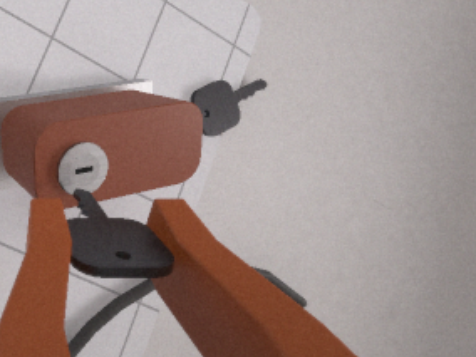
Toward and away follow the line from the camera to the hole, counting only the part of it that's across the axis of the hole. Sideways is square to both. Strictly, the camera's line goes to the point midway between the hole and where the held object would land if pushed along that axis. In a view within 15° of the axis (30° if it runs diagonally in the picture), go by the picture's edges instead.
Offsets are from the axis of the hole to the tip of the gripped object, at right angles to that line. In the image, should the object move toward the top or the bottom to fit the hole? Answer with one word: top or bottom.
top

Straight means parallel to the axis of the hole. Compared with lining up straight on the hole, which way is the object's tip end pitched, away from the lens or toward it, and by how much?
Away from the lens, 14°

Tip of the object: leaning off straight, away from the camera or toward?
Away

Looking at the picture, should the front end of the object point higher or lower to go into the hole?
lower
